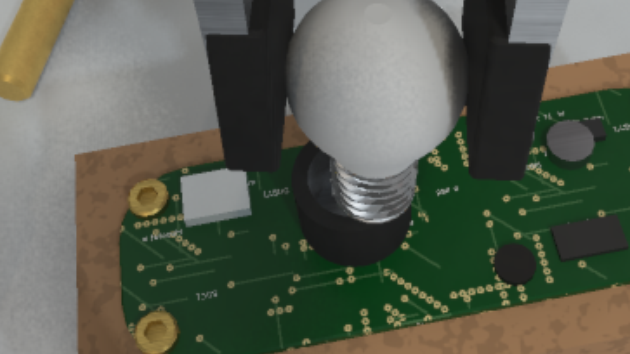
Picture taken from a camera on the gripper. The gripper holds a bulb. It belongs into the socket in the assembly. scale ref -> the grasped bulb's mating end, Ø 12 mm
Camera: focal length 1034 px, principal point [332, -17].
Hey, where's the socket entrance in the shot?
[350, 176]
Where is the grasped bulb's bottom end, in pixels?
[373, 187]
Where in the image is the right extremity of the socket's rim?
[393, 171]
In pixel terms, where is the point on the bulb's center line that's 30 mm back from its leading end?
[377, 52]
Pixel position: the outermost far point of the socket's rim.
[346, 138]
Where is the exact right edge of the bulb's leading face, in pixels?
[414, 184]
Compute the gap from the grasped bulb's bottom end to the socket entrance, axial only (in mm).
12.2 mm
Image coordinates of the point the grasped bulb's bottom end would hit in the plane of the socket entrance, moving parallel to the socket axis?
[376, 225]
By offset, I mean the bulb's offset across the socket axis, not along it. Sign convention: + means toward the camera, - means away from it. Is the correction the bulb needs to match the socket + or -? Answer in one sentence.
The correction is -.
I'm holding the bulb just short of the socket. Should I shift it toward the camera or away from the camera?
I should shift it away from the camera.
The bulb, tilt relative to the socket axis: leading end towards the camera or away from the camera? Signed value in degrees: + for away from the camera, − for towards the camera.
-4
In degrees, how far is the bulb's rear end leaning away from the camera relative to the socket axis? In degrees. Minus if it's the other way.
+4
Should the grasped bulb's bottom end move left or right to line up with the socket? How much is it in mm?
left, 3.2 mm
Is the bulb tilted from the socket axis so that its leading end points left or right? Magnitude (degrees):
left, 4°
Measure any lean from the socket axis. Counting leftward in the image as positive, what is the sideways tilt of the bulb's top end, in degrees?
-4°
